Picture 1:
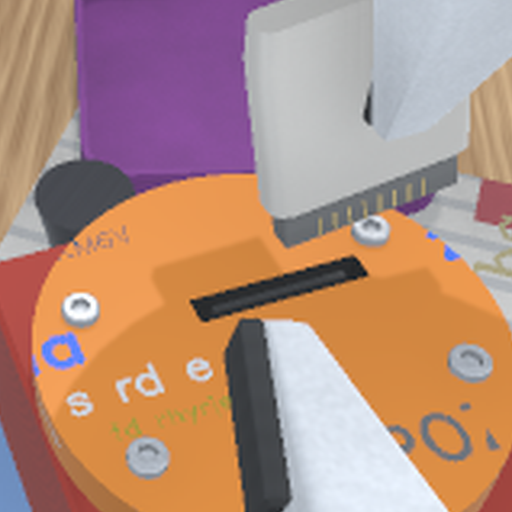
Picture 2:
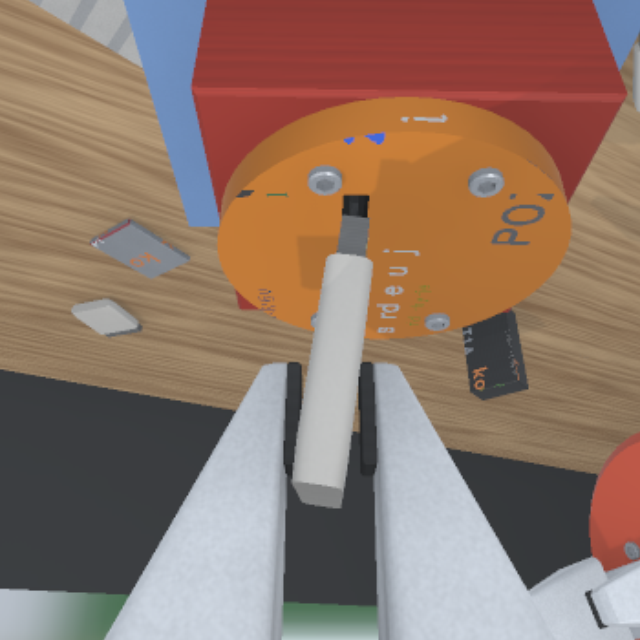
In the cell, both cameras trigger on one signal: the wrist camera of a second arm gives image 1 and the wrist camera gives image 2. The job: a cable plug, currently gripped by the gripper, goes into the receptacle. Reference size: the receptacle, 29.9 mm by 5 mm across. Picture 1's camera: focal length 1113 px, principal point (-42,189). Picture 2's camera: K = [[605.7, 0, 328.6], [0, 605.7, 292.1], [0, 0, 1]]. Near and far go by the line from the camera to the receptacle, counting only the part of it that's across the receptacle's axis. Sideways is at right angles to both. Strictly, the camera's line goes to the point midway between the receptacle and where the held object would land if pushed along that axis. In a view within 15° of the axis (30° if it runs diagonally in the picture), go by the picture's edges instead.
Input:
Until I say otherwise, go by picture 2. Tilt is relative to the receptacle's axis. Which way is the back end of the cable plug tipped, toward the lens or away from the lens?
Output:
Away from the lens

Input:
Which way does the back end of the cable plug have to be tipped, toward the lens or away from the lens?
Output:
Toward the lens

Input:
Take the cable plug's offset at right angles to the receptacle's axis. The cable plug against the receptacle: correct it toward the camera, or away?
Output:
away

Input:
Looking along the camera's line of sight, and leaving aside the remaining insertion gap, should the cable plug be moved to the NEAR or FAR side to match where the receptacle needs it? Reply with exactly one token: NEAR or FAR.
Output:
FAR

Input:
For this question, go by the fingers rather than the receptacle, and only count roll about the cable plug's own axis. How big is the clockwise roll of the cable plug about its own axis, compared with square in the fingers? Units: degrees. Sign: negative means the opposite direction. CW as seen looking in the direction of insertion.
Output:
-1

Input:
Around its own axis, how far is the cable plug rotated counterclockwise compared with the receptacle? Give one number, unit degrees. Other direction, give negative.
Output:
1

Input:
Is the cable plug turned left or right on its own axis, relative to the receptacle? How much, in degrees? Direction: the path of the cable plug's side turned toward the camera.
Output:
Left, 1°

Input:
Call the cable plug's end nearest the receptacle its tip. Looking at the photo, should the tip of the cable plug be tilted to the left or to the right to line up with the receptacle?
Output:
To the left.

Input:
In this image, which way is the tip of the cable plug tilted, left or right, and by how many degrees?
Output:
Right, 8 degrees
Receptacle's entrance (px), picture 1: (279,288)
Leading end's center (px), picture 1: (364,209)
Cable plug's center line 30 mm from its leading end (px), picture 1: (359,53)
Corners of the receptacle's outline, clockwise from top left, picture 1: (189,300), (354,254), (370,275), (201,323)
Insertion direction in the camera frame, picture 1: [0.09, 0.70, 0.71]
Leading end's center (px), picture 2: (353,258)
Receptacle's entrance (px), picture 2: (352,242)
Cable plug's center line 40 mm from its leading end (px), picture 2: (320,489)
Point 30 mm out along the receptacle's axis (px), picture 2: (355,374)
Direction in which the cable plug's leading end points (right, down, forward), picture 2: [0.14, -0.90, 0.41]
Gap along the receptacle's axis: 13.5 mm
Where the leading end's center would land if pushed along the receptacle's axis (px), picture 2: (352,200)
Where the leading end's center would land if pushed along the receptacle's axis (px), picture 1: (351,264)
